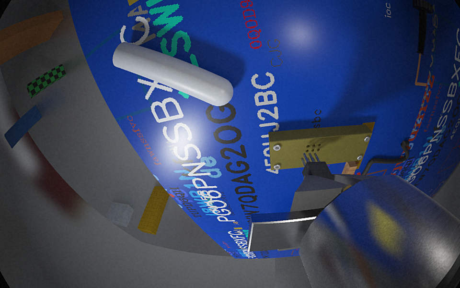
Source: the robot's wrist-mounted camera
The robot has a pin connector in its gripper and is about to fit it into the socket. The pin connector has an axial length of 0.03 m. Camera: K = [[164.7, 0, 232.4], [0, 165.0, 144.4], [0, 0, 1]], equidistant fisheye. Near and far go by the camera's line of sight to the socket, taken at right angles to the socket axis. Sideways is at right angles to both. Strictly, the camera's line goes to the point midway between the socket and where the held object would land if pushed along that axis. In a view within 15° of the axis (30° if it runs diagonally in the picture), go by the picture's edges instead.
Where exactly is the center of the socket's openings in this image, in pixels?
(313, 148)
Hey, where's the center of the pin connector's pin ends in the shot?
(308, 156)
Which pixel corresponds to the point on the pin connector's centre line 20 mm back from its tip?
(317, 175)
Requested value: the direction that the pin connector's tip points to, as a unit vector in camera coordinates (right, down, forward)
[-0.01, -0.64, 0.77]
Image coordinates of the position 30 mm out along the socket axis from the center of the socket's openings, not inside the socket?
(323, 176)
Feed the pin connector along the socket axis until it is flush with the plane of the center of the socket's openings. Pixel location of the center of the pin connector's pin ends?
(306, 150)
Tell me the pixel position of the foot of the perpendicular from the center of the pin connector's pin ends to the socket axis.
(315, 153)
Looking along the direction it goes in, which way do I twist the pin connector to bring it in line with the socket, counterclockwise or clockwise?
Twist it 13° counterclockwise.
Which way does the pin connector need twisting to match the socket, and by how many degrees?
Counterclockwise, 13°
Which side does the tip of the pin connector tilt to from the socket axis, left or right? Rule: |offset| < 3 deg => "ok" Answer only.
Left
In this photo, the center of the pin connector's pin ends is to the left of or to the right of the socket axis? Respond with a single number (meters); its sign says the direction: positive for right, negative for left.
-0.0061
